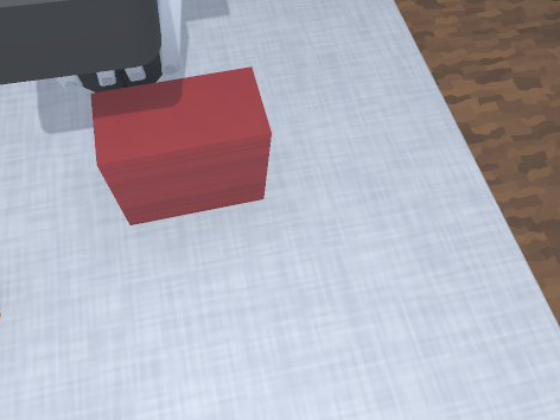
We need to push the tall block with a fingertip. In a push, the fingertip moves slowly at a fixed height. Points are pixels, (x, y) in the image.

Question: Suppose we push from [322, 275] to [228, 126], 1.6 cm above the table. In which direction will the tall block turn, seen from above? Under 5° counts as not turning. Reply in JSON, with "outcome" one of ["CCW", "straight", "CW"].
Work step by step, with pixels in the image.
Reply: In the image, it goes mostly up.
The center of mass is at [186, 152]. Projected to the push's height, it's at [189, 167].
The push's line passes right of the center of mass.
Pushing up, right of the center of mass, turns it counterclockwise.
Answer: {"outcome": "CCW"}
